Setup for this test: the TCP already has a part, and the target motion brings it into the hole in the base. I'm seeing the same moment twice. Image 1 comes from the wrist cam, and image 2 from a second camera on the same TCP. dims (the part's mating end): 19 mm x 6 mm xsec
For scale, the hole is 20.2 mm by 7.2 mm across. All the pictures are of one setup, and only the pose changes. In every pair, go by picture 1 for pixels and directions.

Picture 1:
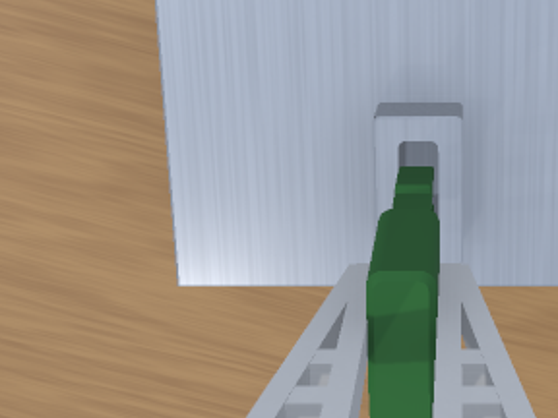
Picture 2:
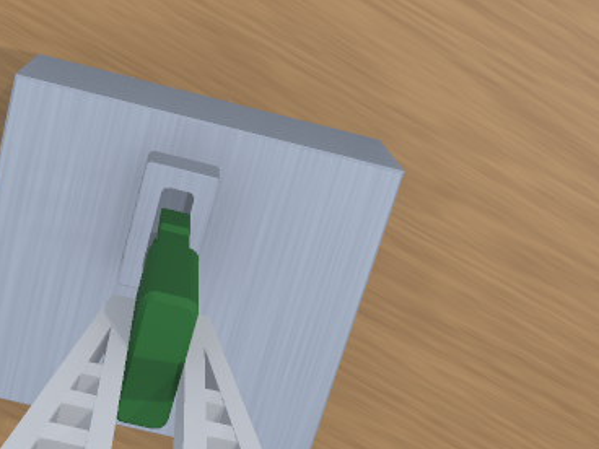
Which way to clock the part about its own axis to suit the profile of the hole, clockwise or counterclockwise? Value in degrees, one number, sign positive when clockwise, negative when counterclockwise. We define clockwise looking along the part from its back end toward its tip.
0
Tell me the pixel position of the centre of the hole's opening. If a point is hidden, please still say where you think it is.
(418, 193)
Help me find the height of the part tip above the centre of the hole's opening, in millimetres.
8.1 mm

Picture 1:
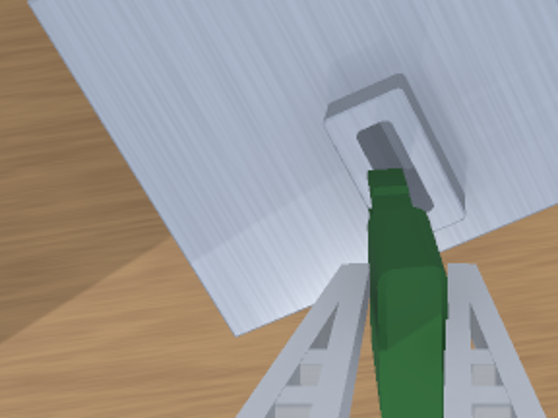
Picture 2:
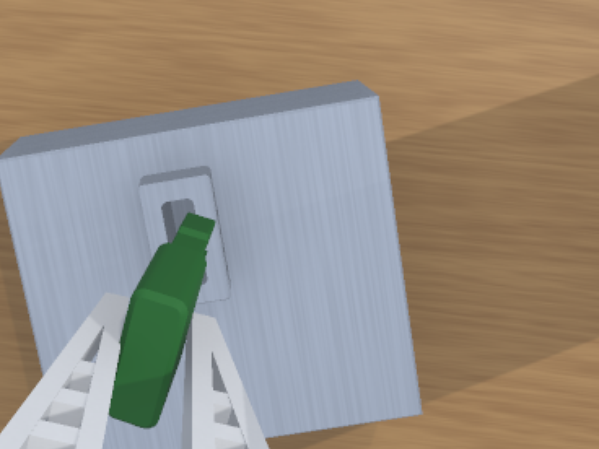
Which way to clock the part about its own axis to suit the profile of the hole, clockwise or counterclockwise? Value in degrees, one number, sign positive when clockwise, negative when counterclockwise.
-24
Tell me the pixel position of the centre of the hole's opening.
(395, 171)
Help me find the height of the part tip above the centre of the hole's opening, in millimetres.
11.8 mm

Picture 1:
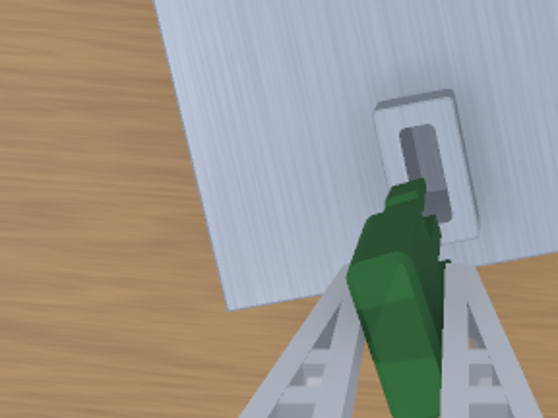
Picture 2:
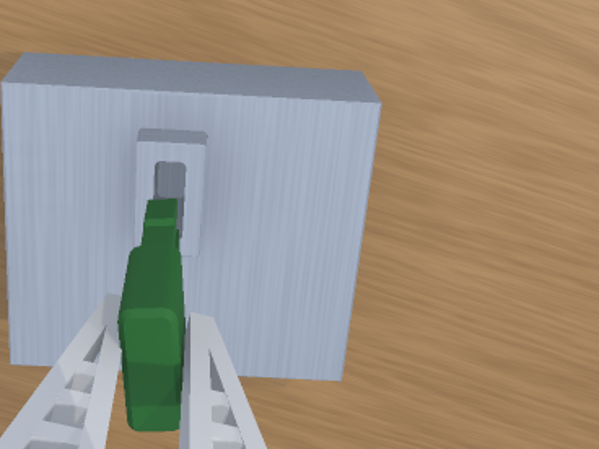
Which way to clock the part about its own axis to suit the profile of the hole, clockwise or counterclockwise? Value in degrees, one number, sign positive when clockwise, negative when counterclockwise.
6
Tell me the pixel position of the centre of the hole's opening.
(426, 175)
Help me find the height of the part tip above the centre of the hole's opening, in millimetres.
21.3 mm
